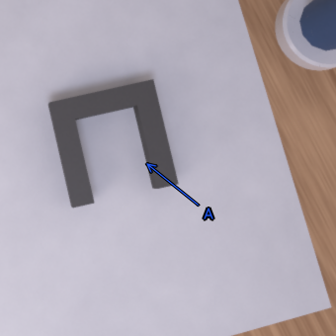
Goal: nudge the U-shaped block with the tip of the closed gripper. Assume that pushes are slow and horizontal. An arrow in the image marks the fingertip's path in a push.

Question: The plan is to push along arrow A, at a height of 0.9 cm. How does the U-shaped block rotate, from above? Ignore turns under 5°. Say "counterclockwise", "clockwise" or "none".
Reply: none

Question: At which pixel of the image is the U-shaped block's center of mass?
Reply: (109, 134)

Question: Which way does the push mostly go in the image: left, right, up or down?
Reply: left
